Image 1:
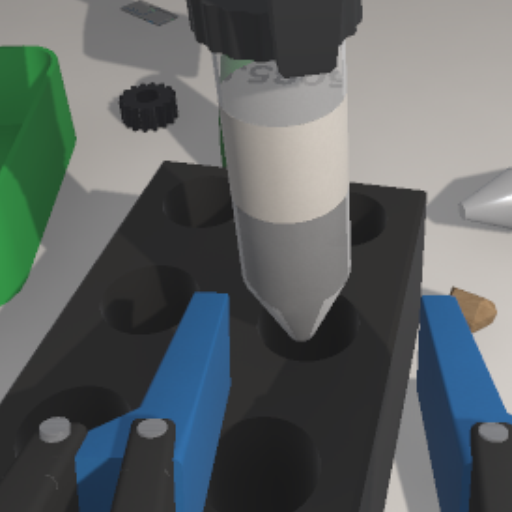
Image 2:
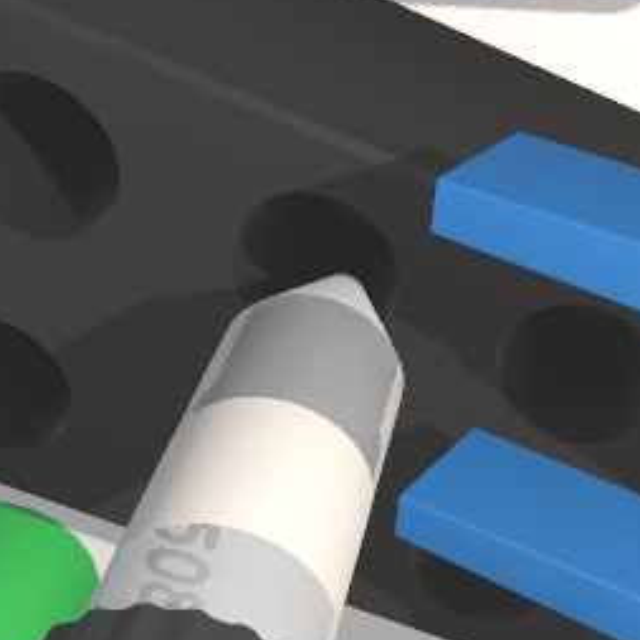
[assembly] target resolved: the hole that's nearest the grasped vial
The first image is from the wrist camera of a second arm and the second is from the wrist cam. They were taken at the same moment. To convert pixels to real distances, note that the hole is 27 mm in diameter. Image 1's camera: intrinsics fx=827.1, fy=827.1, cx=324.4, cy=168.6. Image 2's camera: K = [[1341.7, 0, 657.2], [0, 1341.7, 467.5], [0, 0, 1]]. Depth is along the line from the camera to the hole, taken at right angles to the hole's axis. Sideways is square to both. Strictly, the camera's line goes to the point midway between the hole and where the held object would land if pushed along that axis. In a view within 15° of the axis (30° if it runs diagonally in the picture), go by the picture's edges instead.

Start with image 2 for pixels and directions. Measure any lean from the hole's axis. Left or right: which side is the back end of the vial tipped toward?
Right
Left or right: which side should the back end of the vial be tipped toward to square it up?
Left
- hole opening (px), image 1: (308, 322)
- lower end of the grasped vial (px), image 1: (301, 331)
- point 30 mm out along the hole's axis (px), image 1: (303, 234)
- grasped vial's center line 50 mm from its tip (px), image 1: (289, 180)
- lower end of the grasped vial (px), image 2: (343, 292)
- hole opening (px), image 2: (314, 271)
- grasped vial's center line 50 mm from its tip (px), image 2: (268, 485)
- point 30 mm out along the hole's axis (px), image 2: (259, 371)
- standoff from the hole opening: 2 mm
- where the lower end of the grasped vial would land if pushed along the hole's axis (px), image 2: (346, 286)
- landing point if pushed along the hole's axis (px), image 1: (302, 336)
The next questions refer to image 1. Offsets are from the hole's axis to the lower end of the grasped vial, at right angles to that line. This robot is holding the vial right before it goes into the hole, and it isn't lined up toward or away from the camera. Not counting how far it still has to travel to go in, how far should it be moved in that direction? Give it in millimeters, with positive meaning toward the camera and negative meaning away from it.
-5 mm
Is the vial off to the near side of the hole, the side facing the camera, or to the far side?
near
